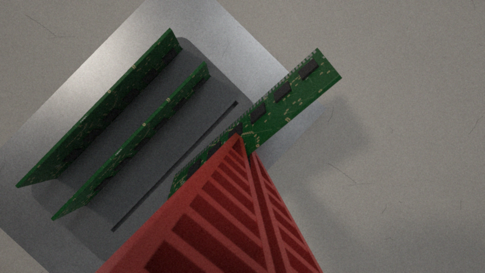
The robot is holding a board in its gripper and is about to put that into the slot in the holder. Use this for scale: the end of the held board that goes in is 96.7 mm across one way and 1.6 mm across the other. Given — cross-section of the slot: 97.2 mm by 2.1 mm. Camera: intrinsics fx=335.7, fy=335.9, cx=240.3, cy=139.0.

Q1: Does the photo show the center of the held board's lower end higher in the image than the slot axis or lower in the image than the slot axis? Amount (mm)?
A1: higher, 25 mm
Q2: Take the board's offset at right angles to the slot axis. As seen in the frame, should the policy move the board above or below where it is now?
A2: Below
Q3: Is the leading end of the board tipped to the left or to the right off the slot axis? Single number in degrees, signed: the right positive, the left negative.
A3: 2
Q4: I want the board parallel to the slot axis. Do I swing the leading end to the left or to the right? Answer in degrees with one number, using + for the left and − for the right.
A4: 2
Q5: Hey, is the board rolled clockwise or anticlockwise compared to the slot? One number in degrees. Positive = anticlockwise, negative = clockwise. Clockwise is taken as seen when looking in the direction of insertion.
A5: -1
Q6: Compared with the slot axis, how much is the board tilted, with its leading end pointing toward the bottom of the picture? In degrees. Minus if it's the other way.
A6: -28
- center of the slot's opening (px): [174, 166]
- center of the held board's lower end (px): [240, 118]
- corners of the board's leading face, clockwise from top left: [177, 171], [312, 51], [315, 53], [180, 173]
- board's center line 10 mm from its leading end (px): [240, 127]
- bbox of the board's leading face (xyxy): [177, 51, 315, 173]
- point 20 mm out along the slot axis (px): [168, 170]
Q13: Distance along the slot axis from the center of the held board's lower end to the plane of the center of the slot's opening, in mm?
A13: Unclear when looking along the axis: roughly 13 to 33 mm. A look from the side would settle it.
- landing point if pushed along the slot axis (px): [238, 120]
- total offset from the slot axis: 43 mm
